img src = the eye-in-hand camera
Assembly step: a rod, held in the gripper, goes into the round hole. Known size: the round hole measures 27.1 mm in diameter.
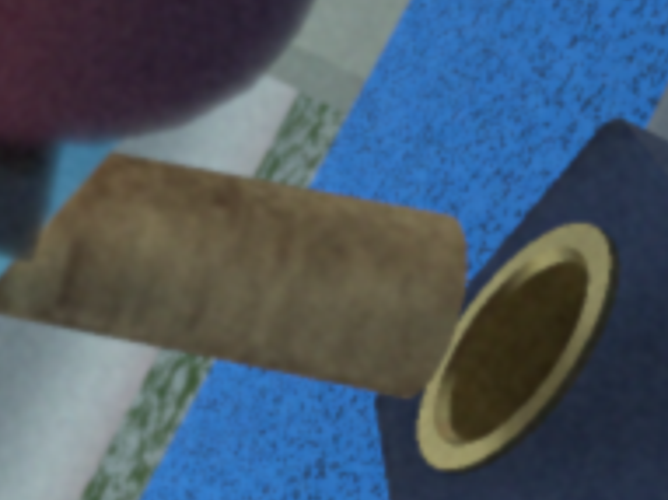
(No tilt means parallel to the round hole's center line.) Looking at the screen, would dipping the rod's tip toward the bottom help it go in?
Yes

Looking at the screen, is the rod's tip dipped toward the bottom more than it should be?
No
